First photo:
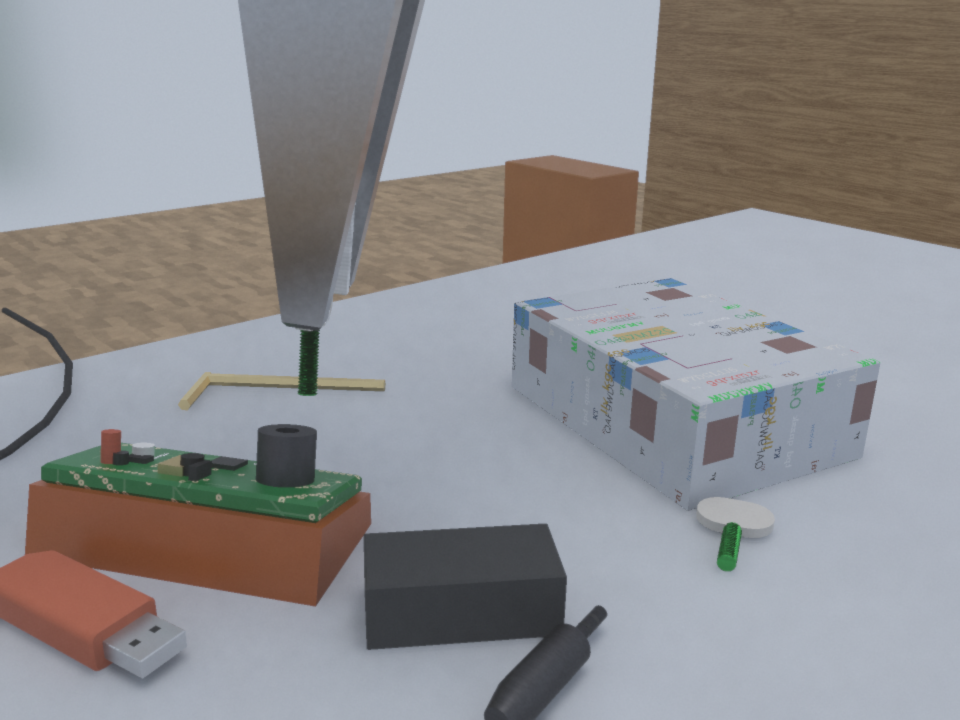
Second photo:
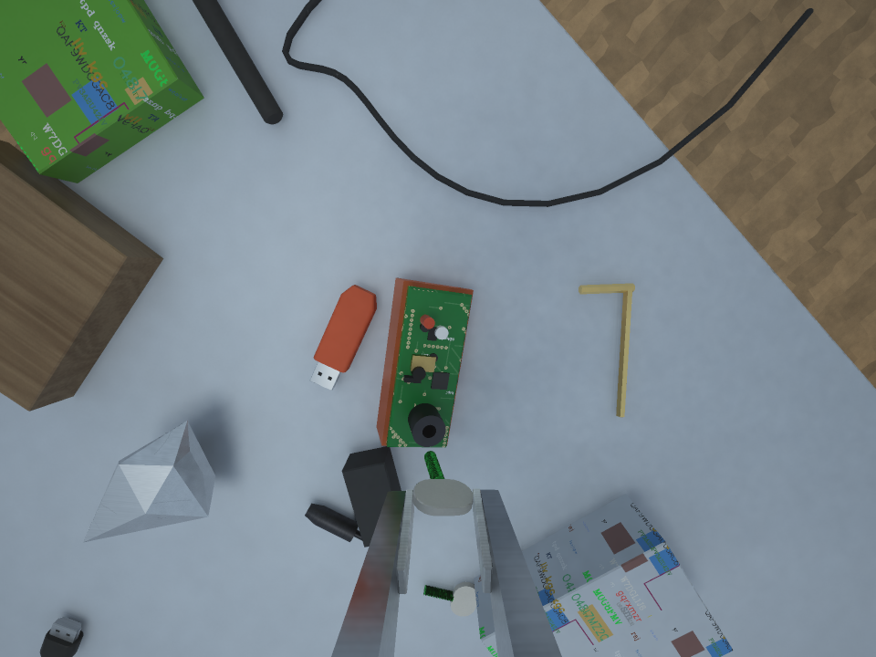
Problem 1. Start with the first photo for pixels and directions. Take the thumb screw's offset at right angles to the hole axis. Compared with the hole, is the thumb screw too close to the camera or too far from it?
Too close
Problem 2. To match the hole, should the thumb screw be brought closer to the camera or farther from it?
Farther
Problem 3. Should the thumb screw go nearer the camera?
No
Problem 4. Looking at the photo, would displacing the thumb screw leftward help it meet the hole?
Yes
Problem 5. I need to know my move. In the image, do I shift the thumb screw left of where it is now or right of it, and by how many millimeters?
Left of it, 4.4 mm
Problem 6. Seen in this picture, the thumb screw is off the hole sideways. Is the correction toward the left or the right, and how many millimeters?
Toward the left, 4.4 mm
